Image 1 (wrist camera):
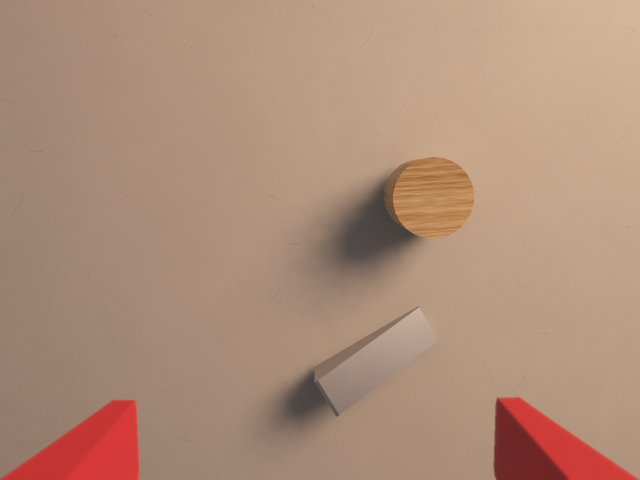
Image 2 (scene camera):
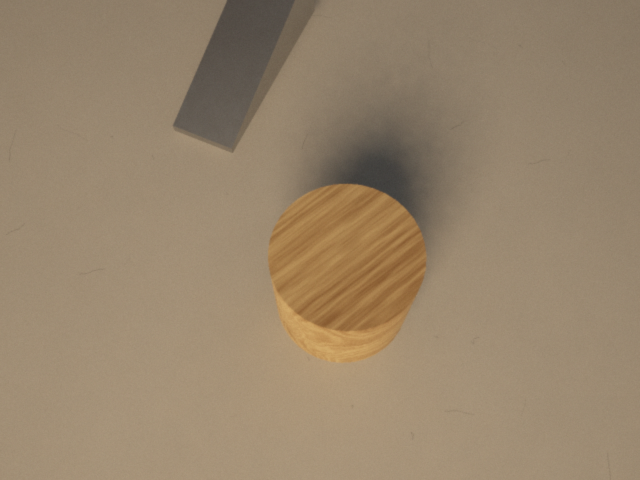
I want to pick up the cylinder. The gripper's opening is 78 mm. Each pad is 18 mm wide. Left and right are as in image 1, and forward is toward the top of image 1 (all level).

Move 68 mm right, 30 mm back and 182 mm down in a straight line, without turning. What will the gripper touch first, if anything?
Nothing
